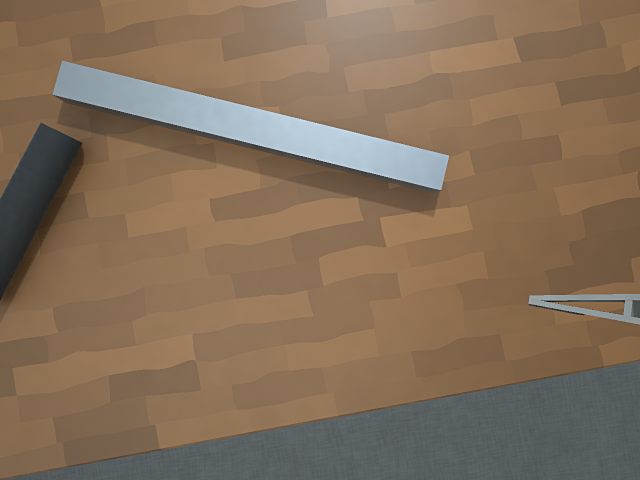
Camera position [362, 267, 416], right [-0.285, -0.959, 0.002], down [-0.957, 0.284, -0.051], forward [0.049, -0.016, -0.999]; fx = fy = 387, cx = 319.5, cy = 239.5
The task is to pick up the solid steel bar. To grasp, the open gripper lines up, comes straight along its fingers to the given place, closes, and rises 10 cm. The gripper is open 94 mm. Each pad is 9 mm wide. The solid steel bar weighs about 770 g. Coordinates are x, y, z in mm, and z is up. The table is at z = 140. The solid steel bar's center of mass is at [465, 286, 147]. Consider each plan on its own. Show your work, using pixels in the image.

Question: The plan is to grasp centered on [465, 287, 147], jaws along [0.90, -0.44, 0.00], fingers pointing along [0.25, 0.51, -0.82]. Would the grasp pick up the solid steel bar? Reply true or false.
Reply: Open fingertips: [238, 194] and [262, 64]
Their height above the table: 7 mm
Way in: clear.
The fingers overlap it by 12 mm from their tips.
Width at the pads: 25 mm
Once gripped, the pads press on it about 5° from head-on.
Weight: about 770 g
Center of mass: [251, 128]
The pads can hold that.
Answer: true

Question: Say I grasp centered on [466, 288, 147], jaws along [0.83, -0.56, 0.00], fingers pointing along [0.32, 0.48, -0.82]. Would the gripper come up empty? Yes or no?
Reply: Open fingertips: [229, 190] and [269, 65]
Their height above the table: 7 mm
Way in: clear.
The fingers overlap it by 12 mm from their tips.
Width at the pads: 25 mm
Once gripped, the pads press on it head-on.
Weight: about 770 g
Center of mass: [251, 128]
The pads can hold that.
Answer: No

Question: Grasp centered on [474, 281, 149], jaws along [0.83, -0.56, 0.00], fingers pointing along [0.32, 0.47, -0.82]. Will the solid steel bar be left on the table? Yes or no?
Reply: Open fingertips: [234, 176] and [276, 51]
Their height above the table: 9 mm
Way in: clear.
The fingers overlap it by 10 mm from their tips.
Width at the pads: 24 mm
Once gripped, the pads press on it head-on.
Weight: about 770 g
Center of mass: [251, 128]
The pads can hold that.
Answer: No
